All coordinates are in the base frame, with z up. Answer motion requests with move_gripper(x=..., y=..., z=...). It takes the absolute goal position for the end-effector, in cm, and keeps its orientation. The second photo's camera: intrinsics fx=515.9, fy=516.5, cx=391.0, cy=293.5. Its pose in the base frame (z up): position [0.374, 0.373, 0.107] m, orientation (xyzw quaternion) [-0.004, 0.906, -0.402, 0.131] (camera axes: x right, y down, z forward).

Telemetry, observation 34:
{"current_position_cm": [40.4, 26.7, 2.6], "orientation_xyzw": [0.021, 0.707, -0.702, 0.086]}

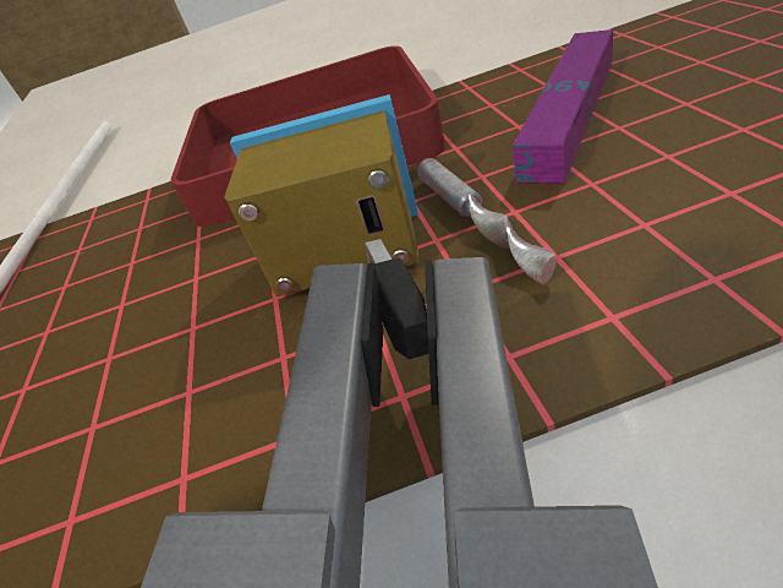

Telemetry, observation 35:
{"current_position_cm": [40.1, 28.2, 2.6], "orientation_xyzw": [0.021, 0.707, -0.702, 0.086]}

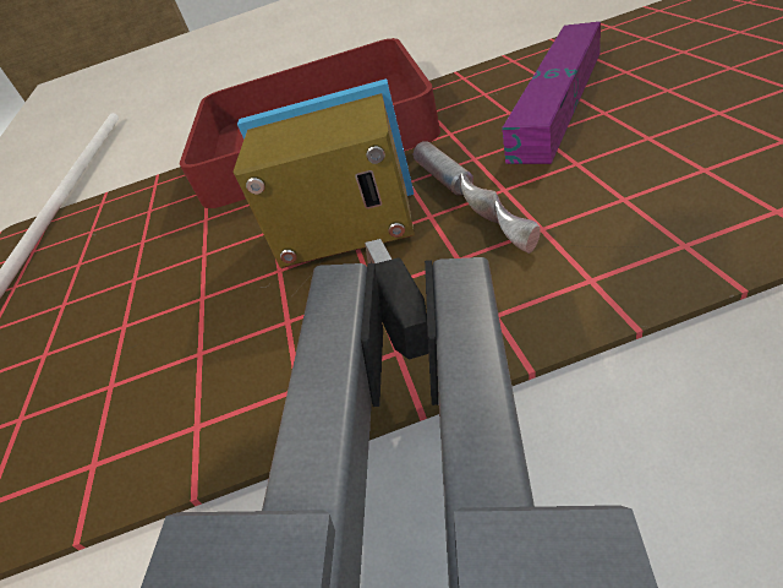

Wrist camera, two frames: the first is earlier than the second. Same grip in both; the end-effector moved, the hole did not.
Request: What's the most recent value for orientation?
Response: [0.021, 0.707, -0.702, 0.086]

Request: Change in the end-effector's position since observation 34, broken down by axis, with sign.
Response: [-0.3, 1.5, 0.0]

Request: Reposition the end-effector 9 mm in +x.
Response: move_gripper(x=41.0, y=28.2, z=2.6)
